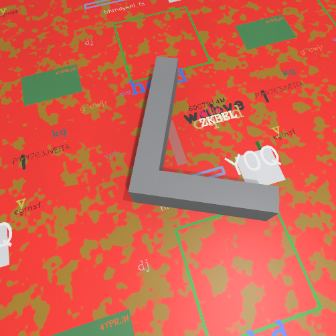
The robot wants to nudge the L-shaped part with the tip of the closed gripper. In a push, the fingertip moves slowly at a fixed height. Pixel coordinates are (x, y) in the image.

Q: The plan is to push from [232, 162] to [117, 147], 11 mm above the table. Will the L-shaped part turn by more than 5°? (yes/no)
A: no
